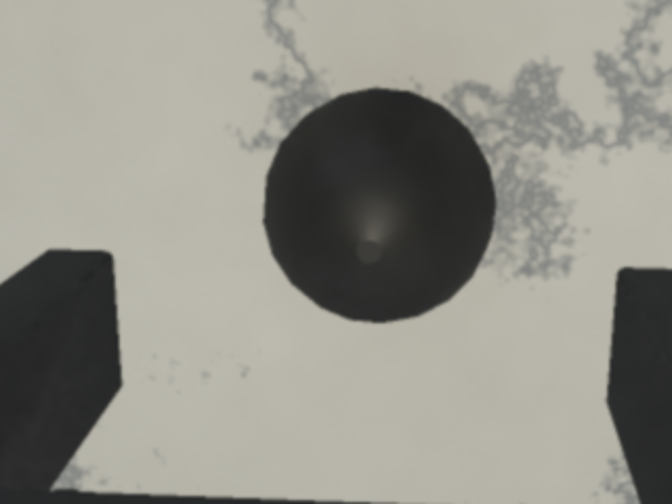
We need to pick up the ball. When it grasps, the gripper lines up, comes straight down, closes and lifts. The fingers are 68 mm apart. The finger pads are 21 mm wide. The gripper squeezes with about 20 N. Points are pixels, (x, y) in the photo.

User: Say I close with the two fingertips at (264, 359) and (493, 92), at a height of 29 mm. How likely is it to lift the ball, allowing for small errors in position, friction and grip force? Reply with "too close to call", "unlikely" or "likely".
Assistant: too close to call
